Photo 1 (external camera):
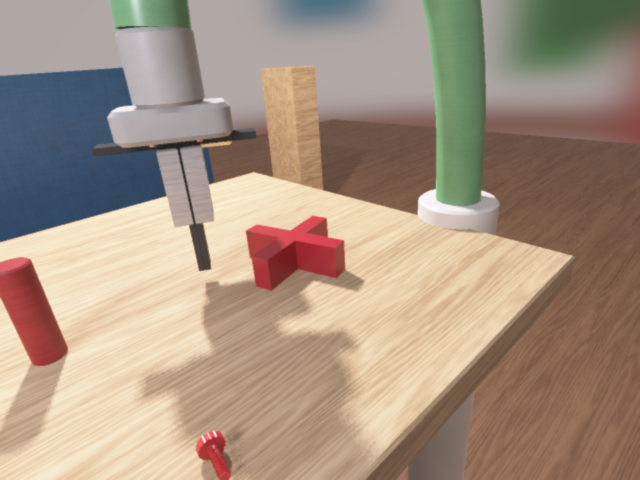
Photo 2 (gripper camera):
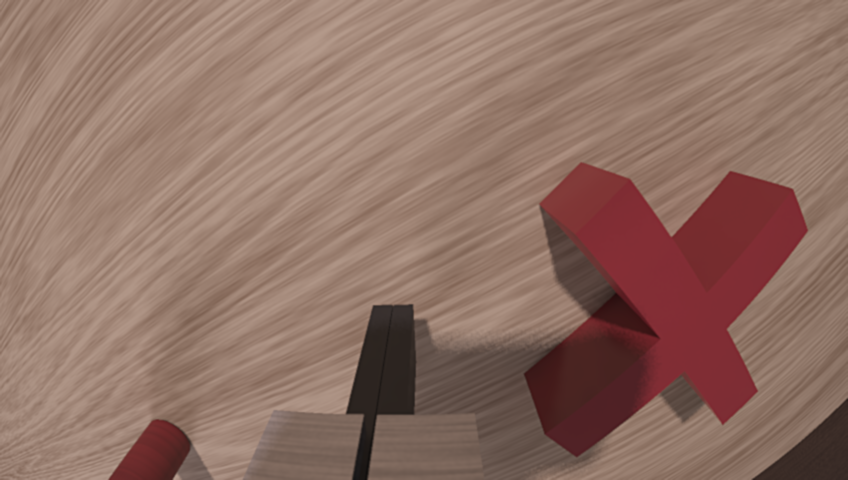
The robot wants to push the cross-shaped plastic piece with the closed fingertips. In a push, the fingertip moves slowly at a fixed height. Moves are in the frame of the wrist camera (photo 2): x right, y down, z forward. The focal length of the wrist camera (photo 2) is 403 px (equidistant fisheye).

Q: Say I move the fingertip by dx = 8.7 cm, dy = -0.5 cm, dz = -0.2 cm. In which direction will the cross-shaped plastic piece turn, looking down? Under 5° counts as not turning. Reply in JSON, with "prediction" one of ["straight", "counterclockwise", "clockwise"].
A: {"prediction": "straight"}

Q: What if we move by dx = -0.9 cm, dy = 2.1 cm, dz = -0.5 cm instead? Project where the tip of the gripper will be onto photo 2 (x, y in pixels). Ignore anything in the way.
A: (363, 410)

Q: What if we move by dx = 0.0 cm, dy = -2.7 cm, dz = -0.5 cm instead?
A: (393, 233)

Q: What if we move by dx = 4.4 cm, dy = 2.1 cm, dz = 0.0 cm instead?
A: (548, 399)
